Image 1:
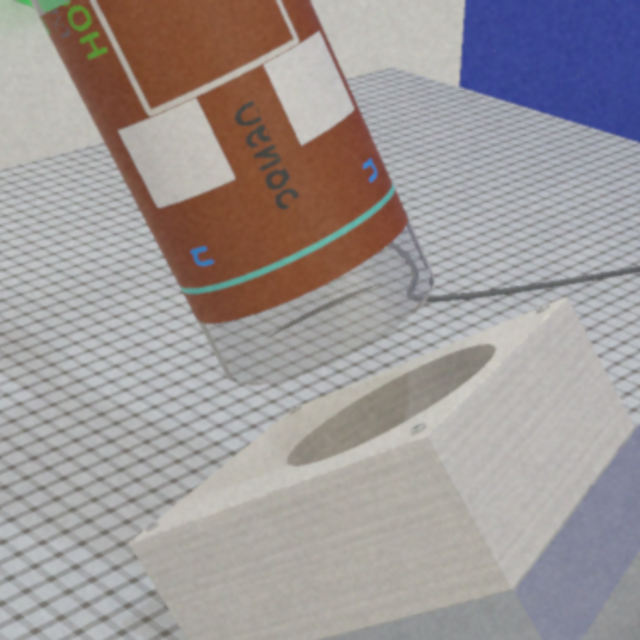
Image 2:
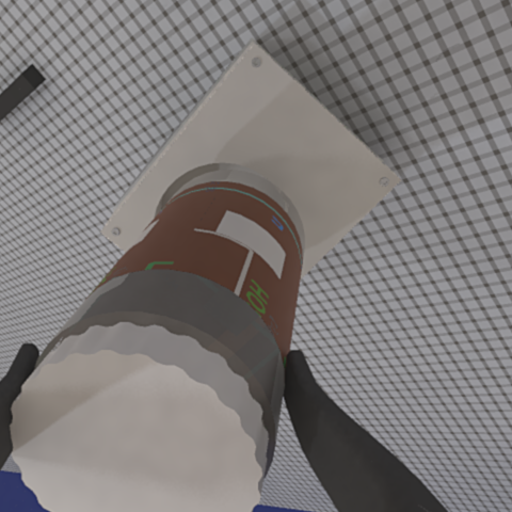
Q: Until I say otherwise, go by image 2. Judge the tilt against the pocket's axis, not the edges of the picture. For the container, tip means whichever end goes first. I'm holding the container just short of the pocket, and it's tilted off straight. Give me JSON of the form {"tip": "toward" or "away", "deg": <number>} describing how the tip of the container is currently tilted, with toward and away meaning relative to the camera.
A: {"tip": "toward", "deg": 3}

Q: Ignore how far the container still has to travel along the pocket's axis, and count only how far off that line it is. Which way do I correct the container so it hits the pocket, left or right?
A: left

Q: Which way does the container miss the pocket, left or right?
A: right

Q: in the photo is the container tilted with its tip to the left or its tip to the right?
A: right

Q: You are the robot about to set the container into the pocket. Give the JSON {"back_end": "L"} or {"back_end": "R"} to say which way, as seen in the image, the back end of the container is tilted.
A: {"back_end": "L"}

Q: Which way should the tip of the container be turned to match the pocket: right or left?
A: Left

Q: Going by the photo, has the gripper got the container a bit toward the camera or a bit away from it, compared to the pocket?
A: A bit toward the camera, 4 mm.
